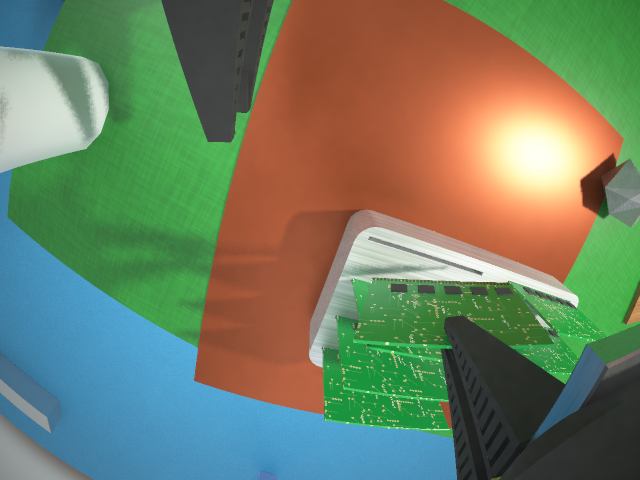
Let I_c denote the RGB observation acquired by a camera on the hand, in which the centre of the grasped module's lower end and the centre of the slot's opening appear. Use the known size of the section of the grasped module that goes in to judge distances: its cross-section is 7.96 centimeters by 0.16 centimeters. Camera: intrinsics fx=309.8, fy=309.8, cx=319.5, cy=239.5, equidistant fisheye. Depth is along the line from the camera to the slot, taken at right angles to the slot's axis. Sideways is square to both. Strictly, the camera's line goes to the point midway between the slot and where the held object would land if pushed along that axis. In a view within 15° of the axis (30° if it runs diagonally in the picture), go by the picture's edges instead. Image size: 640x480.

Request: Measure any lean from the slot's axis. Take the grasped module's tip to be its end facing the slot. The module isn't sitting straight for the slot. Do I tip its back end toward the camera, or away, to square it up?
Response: Away

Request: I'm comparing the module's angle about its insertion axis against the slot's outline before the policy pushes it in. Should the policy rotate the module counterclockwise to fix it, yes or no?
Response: No.

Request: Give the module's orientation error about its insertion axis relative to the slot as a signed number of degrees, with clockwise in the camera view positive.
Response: -20°

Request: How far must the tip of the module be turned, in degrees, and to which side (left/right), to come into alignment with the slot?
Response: 7 degrees, left

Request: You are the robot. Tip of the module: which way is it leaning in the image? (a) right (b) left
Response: a

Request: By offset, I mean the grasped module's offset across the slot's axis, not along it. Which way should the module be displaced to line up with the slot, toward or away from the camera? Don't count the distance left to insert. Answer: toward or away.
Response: toward

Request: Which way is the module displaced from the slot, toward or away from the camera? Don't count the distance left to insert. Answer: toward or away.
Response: away

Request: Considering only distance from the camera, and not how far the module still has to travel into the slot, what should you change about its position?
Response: Move it closer to the camera
